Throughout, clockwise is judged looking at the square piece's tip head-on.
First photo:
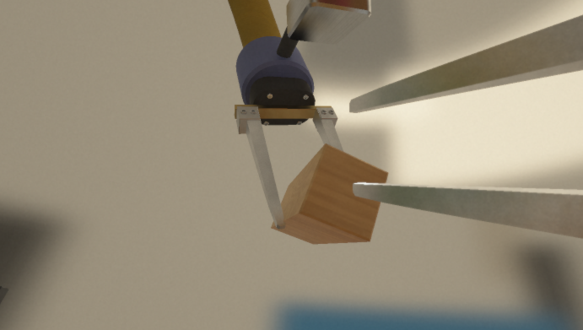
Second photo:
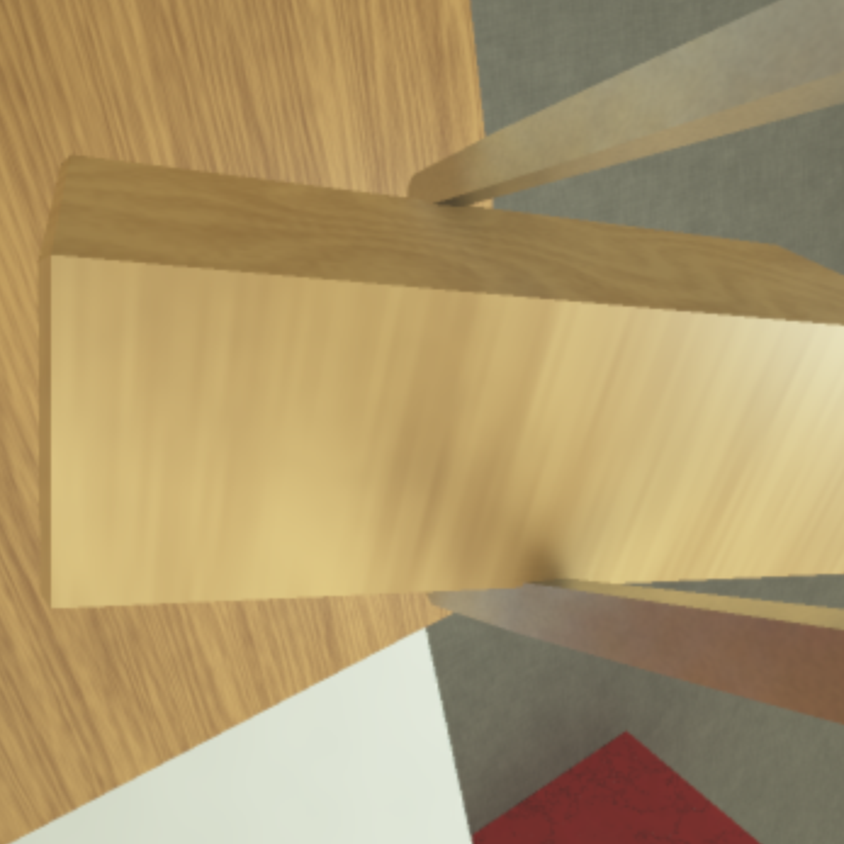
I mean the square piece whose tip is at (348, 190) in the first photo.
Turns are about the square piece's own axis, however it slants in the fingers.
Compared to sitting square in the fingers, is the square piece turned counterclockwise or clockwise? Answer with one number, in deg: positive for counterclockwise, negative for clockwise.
-30
